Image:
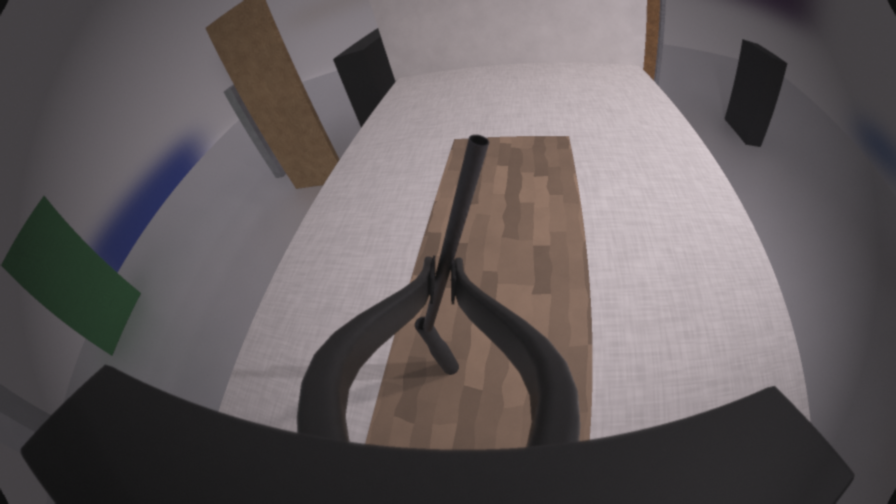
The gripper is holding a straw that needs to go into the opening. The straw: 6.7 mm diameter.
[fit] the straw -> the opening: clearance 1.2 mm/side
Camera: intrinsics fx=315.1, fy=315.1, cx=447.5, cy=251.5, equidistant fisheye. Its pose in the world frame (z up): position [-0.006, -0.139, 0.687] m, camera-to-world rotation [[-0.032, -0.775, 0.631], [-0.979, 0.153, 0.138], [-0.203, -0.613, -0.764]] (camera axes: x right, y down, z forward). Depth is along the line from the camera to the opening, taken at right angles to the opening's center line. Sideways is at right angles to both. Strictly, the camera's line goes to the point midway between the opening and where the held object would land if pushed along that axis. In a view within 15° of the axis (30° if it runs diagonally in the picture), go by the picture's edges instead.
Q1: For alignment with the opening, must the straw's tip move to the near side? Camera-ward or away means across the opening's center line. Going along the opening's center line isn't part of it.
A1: No

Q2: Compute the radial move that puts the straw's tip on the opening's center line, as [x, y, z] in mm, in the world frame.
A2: [3.7, 4.0, 0.0]

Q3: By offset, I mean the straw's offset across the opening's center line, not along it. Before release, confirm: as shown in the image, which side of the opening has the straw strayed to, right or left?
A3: Right

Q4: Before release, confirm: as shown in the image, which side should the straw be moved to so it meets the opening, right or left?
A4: Left

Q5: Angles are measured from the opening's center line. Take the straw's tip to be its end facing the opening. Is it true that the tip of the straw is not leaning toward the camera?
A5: Yes

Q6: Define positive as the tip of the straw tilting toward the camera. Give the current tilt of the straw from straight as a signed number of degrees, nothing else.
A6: -13

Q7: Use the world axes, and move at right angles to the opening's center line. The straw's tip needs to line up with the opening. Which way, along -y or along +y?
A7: +y

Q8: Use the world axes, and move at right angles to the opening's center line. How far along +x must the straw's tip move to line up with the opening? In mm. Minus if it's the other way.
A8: 3.7

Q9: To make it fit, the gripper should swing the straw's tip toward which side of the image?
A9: Right

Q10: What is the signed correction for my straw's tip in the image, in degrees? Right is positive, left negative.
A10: 17°
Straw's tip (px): (427, 327)
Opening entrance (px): (422, 323)
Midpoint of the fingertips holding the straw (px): (443, 267)
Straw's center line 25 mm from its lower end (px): (432, 311)
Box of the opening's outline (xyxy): [416, 318, 429, 329]
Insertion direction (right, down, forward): [0.20, 0.61, 0.76]
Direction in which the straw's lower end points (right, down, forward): [-0.16, 0.59, 0.79]
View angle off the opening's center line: 30°
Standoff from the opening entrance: 1.3 mm
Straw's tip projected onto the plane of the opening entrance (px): (428, 328)
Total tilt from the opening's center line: 21°
